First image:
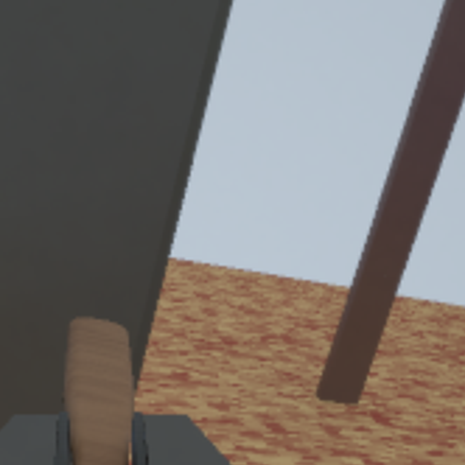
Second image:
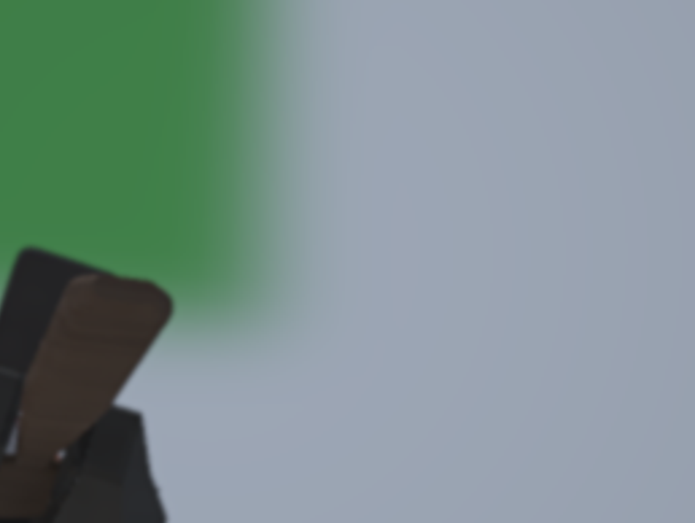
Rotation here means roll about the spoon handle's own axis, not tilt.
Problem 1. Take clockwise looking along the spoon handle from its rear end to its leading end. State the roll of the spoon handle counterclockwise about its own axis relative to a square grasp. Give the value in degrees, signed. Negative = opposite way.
-12

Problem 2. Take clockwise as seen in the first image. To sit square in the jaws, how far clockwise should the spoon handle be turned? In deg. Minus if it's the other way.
-12

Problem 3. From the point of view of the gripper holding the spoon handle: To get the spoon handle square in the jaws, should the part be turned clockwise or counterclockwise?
counterclockwise

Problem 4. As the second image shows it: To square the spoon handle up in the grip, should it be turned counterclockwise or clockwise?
clockwise

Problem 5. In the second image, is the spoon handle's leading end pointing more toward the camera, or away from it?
toward
